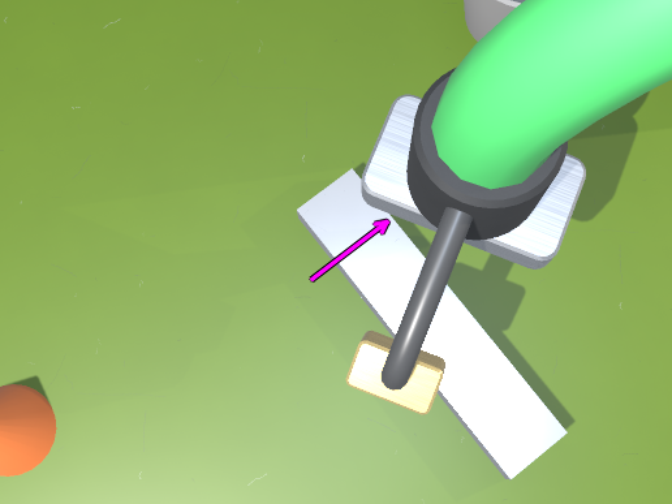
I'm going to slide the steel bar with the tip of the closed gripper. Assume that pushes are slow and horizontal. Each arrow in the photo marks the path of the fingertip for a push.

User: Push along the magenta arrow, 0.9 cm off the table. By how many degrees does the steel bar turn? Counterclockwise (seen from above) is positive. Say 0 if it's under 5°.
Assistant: -22
